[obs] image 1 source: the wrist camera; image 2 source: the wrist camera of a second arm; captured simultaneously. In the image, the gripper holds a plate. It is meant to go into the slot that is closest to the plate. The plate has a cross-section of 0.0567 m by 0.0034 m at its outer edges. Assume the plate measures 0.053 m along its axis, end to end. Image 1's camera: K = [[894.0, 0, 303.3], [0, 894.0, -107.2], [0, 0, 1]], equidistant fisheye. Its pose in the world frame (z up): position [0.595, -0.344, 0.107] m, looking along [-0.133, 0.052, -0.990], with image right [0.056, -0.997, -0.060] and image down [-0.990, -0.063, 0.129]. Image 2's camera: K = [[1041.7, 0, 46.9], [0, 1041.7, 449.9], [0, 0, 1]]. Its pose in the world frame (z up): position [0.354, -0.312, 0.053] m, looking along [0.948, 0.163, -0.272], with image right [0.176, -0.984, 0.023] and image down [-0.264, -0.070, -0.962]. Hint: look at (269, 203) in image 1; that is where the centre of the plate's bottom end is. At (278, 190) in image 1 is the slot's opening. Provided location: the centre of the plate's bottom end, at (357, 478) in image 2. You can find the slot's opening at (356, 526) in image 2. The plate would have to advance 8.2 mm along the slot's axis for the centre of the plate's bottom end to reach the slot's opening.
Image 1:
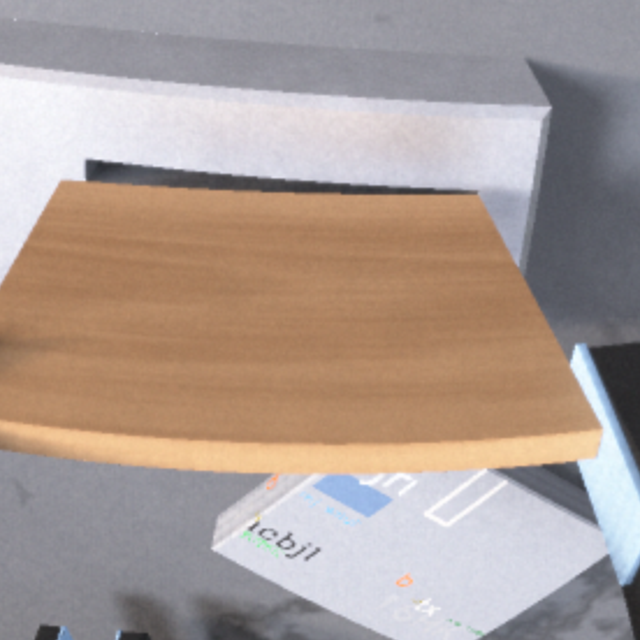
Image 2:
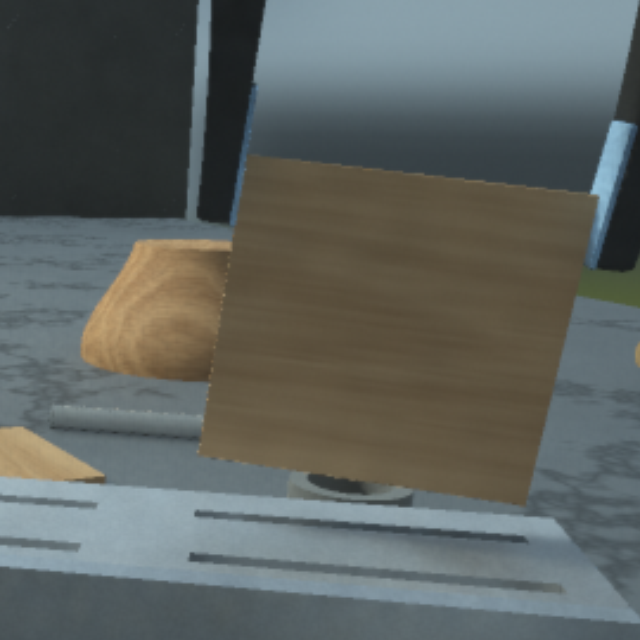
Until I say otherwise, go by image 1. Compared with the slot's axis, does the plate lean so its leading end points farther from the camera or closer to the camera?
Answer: farther
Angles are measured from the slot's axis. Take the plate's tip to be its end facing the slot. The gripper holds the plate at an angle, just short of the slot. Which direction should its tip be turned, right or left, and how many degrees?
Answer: Right, 4.7 degrees
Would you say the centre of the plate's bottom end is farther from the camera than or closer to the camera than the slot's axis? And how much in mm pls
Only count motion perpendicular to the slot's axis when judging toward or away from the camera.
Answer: 2 mm closer
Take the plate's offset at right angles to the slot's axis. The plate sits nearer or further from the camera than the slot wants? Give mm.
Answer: Nearer, 2 mm.
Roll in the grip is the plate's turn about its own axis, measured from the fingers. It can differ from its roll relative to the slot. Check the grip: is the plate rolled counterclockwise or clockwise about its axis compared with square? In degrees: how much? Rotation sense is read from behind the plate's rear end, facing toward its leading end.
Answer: 1.1 degrees clockwise
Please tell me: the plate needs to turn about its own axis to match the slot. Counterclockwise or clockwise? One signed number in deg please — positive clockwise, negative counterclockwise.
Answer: 0.7
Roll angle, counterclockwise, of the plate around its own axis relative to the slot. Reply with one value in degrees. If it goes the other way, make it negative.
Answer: 0.7
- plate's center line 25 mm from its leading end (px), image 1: (268, 296)
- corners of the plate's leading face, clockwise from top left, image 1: (61, 178), (478, 193), (475, 216), (62, 201)
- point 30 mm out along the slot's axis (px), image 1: (255, 305)
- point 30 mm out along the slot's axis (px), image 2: (375, 360)
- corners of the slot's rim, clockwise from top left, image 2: (195, 509), (524, 535), (530, 543), (194, 517)
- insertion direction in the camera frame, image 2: [-0.02, 0.96, 0.27]
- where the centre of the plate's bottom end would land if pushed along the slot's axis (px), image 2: (352, 521)
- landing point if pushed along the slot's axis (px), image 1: (275, 177)
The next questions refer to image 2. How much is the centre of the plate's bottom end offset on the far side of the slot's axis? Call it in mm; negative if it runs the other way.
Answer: 2
